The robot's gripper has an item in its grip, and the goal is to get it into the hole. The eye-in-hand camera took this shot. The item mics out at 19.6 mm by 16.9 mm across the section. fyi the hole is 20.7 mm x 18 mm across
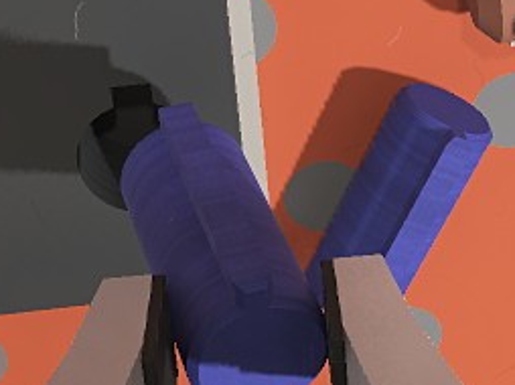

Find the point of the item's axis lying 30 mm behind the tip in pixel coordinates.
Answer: (240, 307)
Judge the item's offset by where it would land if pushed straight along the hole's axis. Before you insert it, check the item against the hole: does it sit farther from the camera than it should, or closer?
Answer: Closer
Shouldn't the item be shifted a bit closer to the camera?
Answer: No
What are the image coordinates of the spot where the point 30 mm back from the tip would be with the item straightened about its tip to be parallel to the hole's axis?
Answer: (190, 303)
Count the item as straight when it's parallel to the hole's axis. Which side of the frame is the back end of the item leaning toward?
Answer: Right
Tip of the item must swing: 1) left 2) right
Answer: 2
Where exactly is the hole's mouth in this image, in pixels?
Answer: (141, 158)
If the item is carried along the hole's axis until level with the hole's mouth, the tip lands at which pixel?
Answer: (179, 128)
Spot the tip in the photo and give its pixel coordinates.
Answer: (182, 172)
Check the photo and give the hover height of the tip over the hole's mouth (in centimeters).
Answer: 1.2 cm
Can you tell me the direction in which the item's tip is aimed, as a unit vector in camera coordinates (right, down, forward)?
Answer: [-0.35, -0.56, 0.75]
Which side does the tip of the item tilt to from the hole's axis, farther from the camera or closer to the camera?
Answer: Closer
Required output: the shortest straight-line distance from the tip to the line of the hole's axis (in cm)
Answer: 0.7 cm
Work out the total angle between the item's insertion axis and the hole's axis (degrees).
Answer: 11 degrees
